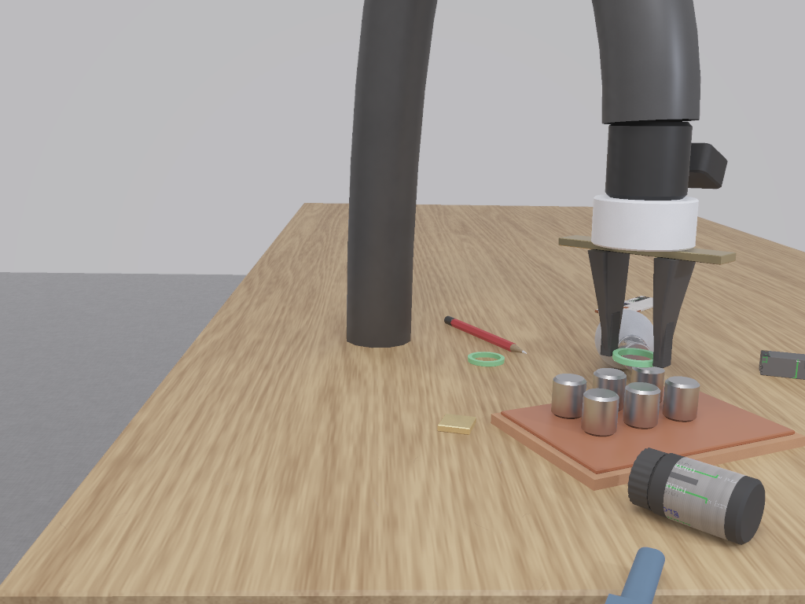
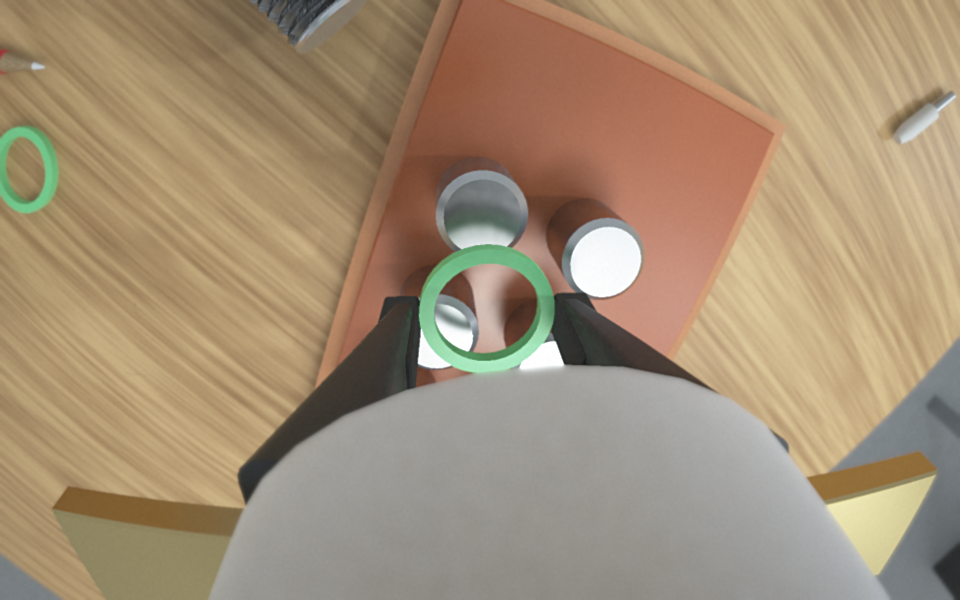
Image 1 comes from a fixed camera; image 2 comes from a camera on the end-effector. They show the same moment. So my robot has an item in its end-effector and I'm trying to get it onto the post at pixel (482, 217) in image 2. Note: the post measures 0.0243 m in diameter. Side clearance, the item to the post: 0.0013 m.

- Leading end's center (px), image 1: (635, 360)
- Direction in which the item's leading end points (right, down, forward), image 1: [-0.03, 0.97, 0.25]

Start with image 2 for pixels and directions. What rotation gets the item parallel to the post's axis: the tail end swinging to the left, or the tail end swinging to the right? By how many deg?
Left, 1.4 degrees
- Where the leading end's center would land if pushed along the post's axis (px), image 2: (483, 292)

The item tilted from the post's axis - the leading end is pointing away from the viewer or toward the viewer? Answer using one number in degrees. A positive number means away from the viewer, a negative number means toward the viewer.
-0.7

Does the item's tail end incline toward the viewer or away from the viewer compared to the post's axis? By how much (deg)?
Away, 0.7 degrees
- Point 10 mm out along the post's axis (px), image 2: (485, 228)
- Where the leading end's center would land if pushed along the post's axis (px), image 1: (634, 372)
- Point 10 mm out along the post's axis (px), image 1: (649, 354)
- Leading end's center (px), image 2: (485, 307)
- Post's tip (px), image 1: (648, 366)
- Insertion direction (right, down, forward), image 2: [-0.04, -0.39, 0.92]

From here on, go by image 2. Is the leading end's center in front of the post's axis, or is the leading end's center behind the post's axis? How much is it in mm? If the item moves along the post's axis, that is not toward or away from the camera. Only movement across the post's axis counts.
Behind, 20.6 mm
